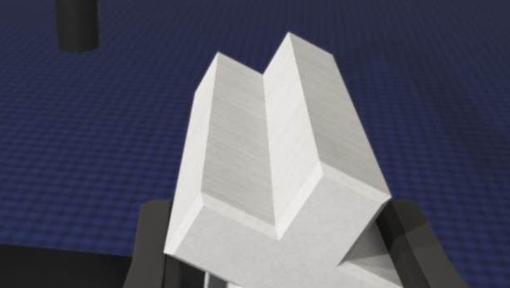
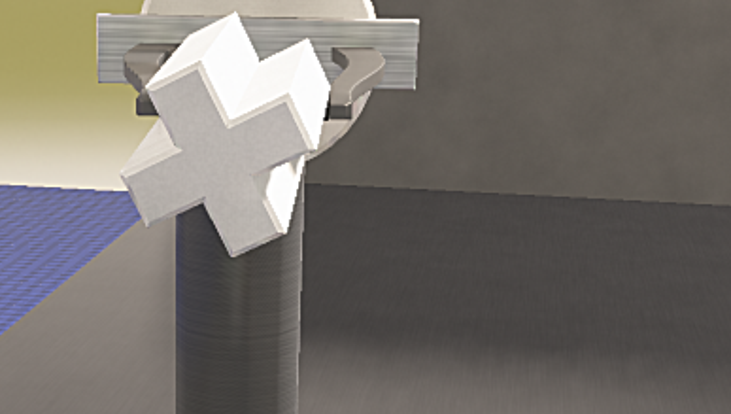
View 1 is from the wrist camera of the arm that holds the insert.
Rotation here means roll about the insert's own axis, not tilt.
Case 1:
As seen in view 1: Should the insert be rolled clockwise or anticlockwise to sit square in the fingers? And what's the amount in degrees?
anticlockwise, 27°
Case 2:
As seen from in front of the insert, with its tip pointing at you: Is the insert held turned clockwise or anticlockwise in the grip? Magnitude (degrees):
anticlockwise, 27°
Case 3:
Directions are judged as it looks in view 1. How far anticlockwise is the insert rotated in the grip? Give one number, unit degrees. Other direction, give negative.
-27
